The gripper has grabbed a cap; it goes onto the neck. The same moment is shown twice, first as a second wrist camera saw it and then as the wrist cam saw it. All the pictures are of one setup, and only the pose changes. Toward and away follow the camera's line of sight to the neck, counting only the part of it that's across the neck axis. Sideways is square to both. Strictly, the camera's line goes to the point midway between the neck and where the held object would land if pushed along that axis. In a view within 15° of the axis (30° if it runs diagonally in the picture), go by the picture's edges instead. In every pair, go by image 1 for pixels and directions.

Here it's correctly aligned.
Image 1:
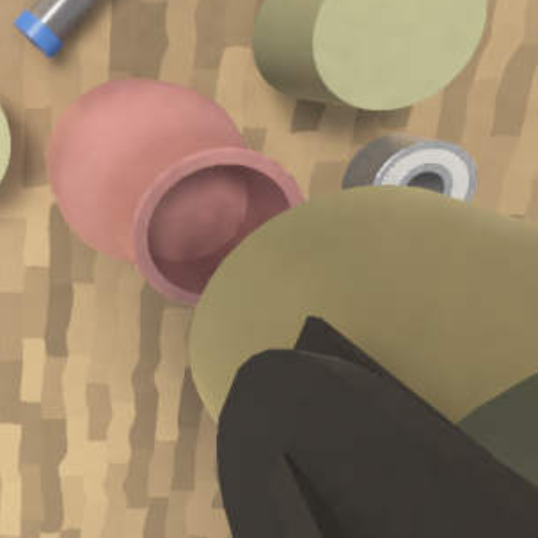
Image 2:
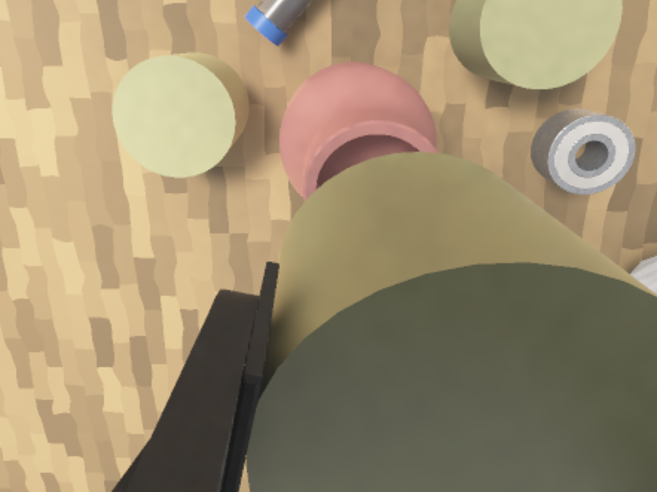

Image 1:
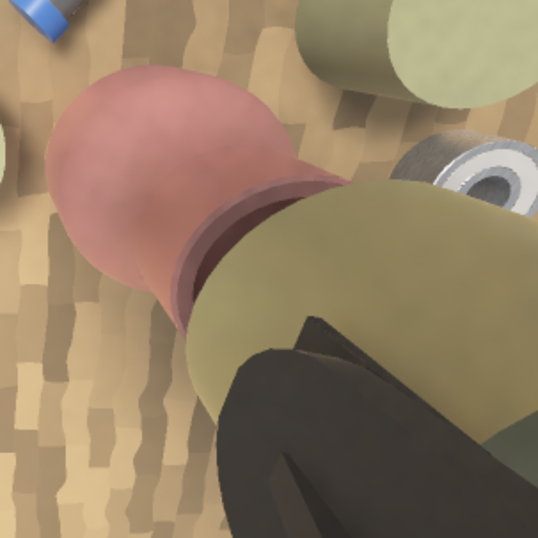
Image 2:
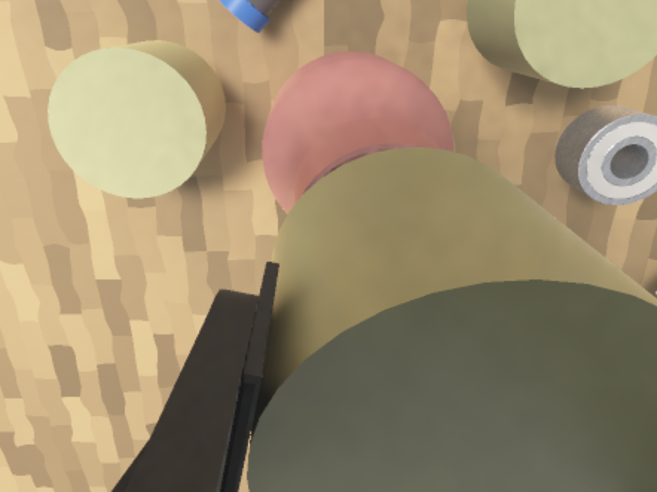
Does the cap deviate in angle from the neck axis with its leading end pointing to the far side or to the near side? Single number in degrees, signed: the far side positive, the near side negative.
0
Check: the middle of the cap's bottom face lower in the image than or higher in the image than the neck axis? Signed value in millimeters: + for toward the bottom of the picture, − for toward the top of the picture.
-0.4
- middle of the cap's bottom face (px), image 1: [344, 327]
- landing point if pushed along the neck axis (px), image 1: [288, 281]

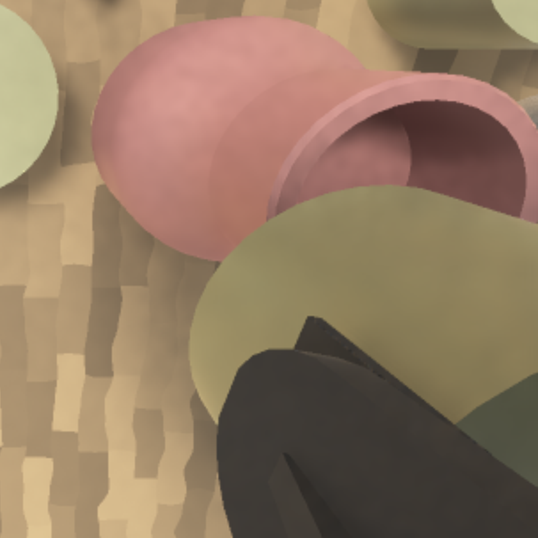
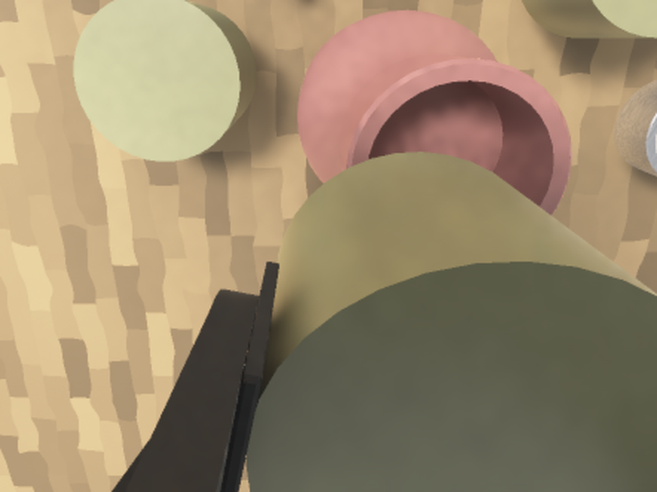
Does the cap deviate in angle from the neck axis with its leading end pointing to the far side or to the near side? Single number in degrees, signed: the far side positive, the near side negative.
0
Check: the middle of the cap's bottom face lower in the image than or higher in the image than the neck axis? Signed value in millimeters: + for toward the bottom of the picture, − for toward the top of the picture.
18.2
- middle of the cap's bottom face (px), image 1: [349, 335]
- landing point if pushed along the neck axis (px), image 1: [322, 314]
